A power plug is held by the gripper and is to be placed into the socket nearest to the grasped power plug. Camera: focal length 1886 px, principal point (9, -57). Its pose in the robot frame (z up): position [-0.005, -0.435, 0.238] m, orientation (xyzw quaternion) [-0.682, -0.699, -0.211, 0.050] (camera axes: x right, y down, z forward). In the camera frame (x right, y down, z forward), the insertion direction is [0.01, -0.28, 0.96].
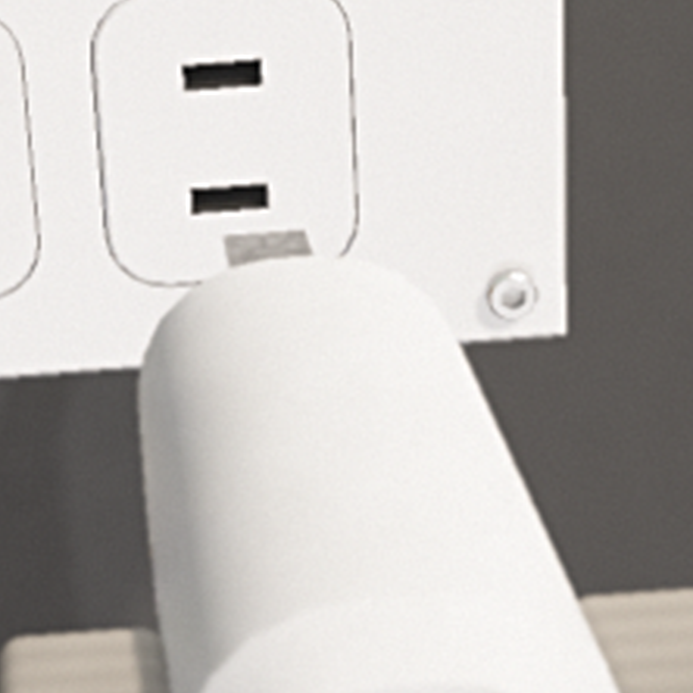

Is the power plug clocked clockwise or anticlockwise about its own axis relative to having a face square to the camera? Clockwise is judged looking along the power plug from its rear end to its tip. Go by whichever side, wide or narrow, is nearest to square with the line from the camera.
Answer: clockwise

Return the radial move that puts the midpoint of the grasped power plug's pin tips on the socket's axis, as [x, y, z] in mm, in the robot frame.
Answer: [0.1, 0.6, 0.2]

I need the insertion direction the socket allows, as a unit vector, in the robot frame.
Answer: [-0.06, 0.36, -0.93]

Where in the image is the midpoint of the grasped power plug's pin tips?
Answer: (267, 314)

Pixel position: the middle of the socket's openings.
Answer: (226, 137)

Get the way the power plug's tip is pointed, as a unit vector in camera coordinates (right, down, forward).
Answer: [0.01, -0.28, 0.96]

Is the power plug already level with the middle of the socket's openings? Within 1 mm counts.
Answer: no

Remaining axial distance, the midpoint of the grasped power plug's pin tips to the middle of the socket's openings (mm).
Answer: 37 mm

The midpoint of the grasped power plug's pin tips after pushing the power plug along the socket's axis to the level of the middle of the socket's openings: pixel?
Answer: (219, 135)

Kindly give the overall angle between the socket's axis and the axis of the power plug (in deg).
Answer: 0
